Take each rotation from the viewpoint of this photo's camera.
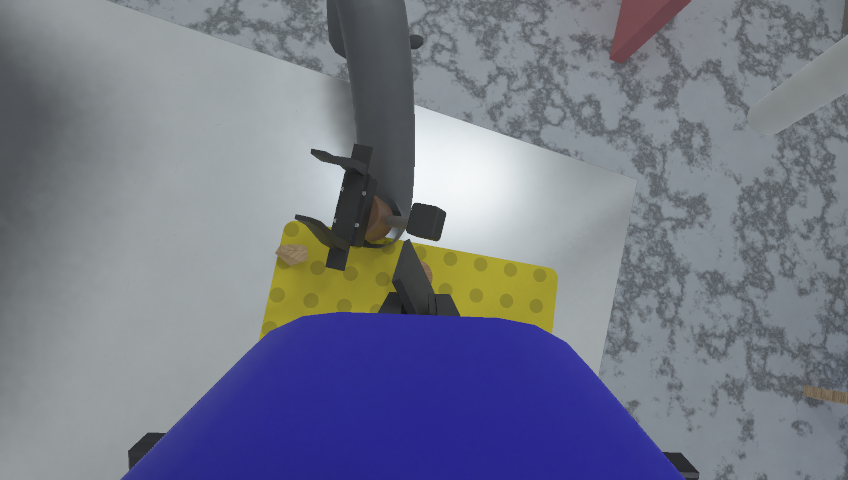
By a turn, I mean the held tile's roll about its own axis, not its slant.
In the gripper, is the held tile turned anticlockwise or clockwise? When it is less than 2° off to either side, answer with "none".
anticlockwise
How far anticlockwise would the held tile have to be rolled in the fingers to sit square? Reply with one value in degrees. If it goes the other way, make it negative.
-26.8
